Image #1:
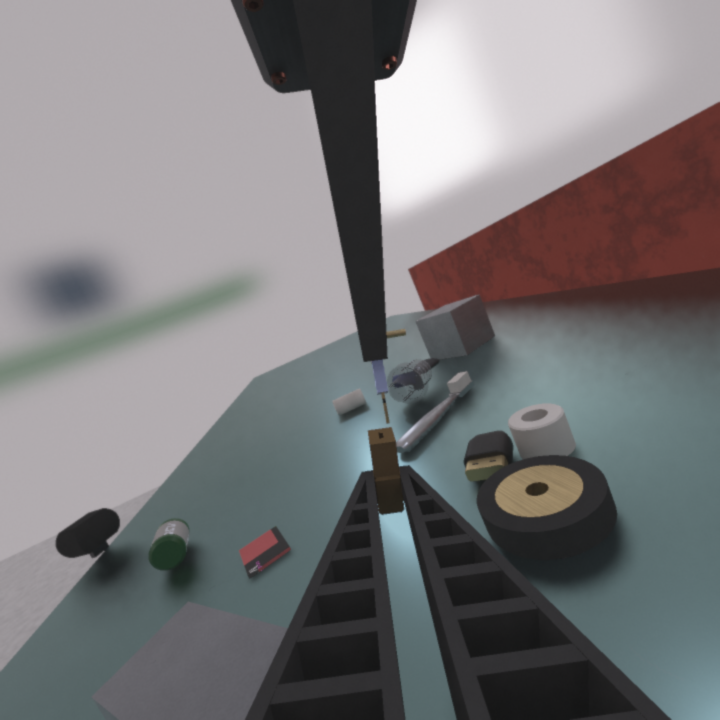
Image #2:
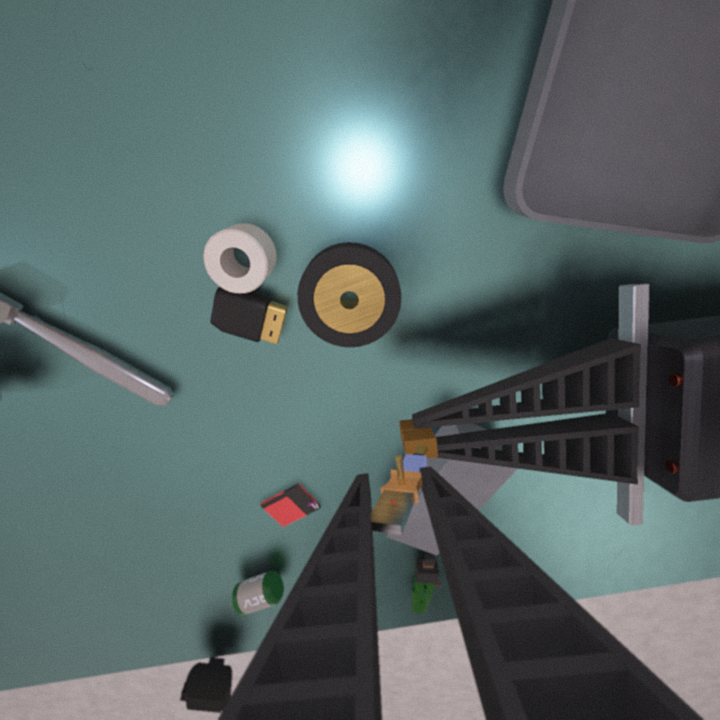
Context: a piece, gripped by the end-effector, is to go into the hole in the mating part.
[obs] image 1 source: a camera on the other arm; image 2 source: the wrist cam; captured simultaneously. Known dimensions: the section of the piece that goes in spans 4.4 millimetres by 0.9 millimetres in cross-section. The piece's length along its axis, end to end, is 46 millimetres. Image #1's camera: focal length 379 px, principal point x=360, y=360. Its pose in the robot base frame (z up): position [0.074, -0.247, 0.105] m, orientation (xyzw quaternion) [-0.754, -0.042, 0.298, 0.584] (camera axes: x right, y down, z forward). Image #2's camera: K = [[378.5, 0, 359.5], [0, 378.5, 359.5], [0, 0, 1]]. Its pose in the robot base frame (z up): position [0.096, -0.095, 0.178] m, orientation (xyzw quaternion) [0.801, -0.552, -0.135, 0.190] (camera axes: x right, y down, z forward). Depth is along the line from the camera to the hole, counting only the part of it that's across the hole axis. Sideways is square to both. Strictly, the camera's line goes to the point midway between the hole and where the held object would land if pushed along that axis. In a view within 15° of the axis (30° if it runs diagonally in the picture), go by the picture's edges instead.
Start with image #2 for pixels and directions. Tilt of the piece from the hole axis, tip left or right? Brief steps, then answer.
Tip at x=422, y=446
30 mm back along its center line: x=400, y=492
If it were straight, that would be at x=438, y=489
The difference has a component of 36.7 px left
At about 3.38 px/mm, that's 36.7 / 3.38 = 10.9 mm
Its tail end leans asin(10.9 / 30) = 21° that way, so its tip points right
Final answer: right
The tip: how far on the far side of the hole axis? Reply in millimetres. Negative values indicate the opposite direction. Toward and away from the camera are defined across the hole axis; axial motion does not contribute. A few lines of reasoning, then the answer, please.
Image #2: tip at x=422, y=446, hole at x=421, y=449
Image #1: tip at x=388, y=423, hole at x=381, y=435
Let g be the gap along the axis, d the offset away from image #2's camera, and s the offset to the right in image #2
s ≈ 0.6 mm
In image #2 it looks -0.8 mm out along the axis: 0.43 g + 0.9 d = -0.8
In image #1 it looks 3.3 mm out along the axis: 0.93 g - 0.1 d - 0.36 s = 3.3
Solving: g = 3.5 mm, d = -2.6 mm
Final answer: -2.6
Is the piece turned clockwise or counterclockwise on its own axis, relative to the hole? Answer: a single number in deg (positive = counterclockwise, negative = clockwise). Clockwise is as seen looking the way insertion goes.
0
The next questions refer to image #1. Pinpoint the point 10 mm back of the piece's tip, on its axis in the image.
x=382, y=391
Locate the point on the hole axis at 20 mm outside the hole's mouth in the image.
x=372, y=373
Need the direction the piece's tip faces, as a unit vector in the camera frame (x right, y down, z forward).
[0.17, 0.97, -0.19]
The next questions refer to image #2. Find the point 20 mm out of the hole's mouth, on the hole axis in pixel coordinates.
x=430, y=475
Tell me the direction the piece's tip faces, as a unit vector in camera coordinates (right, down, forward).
[0.36, -0.25, 0.90]
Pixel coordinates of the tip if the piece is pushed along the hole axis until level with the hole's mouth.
x=420, y=442
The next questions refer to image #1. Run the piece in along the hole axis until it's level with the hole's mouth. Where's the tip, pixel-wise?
x=389, y=434
